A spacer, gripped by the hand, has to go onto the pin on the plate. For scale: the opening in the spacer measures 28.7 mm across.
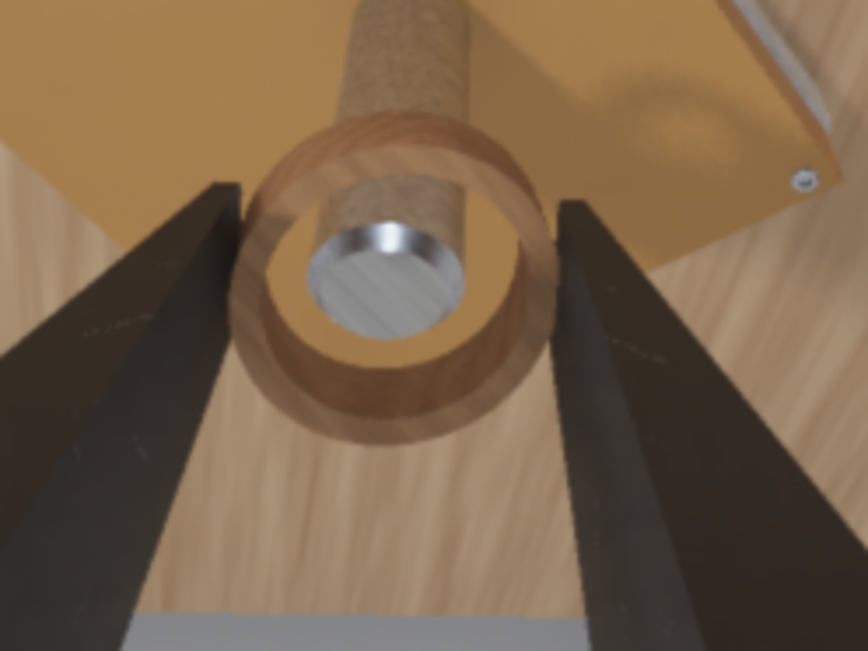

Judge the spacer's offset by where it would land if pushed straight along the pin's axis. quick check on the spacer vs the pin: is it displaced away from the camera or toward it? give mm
toward the camera, 13.3 mm
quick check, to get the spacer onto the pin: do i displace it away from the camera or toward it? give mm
away from the camera, 13.3 mm
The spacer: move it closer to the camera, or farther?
Farther
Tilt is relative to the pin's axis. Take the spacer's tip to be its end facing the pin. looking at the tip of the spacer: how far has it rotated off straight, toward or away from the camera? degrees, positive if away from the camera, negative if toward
+17.1°
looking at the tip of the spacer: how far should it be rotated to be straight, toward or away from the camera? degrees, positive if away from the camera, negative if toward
-17.1°
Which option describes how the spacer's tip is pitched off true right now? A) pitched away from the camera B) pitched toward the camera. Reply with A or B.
A
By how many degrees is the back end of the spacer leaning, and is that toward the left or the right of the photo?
6.2°, toward the right.
